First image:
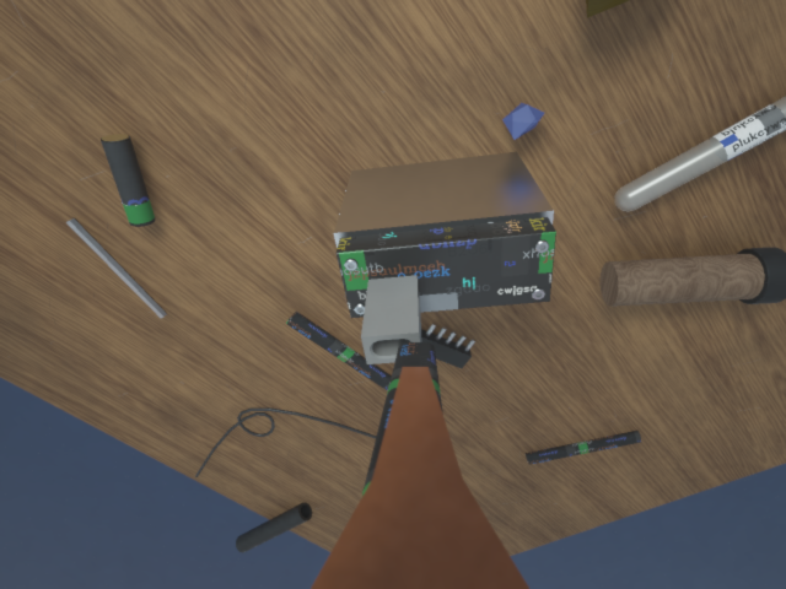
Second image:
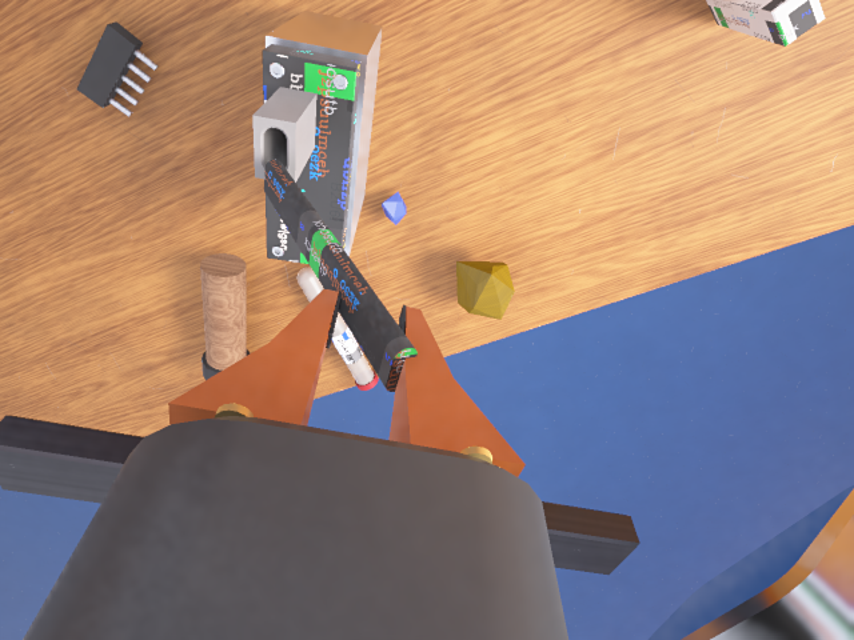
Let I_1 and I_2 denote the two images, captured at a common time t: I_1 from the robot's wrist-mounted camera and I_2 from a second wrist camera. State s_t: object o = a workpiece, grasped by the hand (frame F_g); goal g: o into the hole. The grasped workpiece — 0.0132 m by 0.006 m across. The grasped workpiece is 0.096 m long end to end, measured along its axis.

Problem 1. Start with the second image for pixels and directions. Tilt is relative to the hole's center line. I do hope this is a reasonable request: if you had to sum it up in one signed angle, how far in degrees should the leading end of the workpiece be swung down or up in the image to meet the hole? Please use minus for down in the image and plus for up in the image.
-6°
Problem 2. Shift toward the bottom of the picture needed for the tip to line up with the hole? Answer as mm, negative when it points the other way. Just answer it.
-8.6
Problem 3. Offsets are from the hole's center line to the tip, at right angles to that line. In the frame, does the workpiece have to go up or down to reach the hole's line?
It has to go up in the frame.
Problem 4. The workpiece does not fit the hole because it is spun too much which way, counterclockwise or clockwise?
clockwise
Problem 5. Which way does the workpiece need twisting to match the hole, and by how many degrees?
Counterclockwise, 5°
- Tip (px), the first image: (416, 350)
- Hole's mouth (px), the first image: (392, 349)
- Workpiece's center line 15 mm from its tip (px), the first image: (415, 360)
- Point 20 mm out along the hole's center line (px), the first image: (390, 390)
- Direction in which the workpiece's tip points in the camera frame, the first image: [0.07, -0.10, 0.99]
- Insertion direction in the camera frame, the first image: [0.03, -0.58, 0.81]
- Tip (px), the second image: (273, 178)
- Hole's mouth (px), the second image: (274, 151)
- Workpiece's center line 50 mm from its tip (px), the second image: (326, 258)
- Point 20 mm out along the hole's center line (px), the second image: (258, 174)
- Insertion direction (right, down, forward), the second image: [0.01, -0.61, 0.79]
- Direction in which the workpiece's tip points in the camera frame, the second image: [-0.48, -0.61, 0.62]
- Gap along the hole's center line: 1.7 mm
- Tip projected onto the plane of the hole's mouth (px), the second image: (274, 176)
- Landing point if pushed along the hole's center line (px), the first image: (416, 347)
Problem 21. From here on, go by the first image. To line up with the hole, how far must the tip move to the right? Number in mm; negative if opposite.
-8.7
